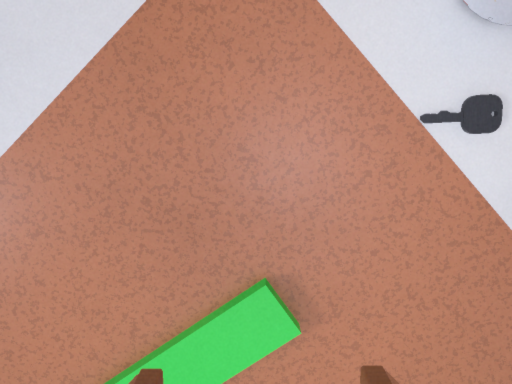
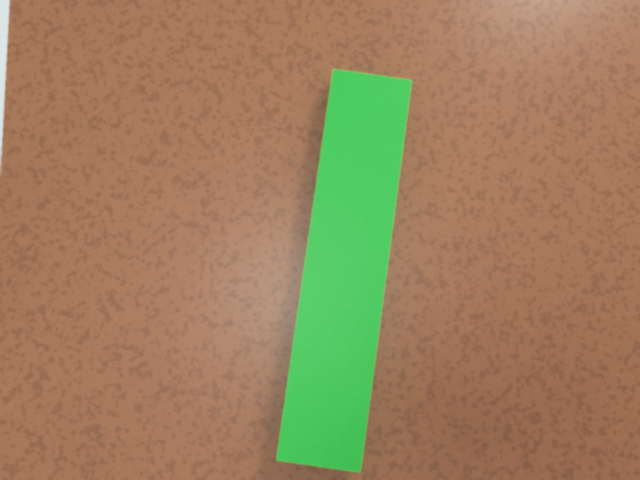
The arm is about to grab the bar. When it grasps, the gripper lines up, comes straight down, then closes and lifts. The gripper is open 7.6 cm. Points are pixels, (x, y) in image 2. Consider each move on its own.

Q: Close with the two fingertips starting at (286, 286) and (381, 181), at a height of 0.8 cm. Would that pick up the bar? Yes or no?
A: No

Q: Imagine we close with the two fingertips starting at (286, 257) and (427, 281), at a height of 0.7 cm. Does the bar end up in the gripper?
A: Yes

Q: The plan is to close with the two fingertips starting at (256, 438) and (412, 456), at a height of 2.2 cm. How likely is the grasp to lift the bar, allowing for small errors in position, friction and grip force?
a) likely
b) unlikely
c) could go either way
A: b

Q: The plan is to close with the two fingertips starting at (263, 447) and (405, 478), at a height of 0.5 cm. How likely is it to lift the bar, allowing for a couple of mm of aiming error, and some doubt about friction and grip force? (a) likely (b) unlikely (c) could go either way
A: c
